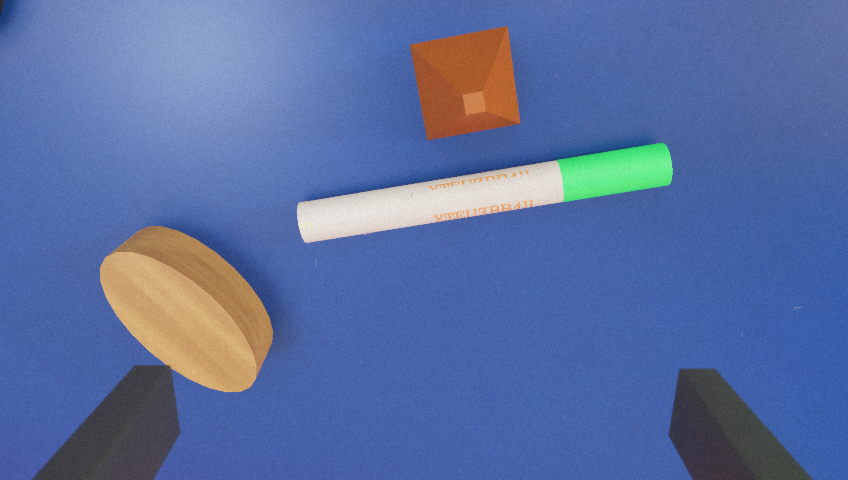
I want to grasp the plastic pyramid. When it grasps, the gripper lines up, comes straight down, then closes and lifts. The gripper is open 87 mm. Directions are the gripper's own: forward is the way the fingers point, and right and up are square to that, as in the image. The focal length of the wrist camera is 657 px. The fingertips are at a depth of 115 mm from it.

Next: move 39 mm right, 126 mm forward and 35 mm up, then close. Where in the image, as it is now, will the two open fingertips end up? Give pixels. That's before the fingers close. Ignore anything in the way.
(414, 96) and (672, 97)

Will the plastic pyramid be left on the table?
No
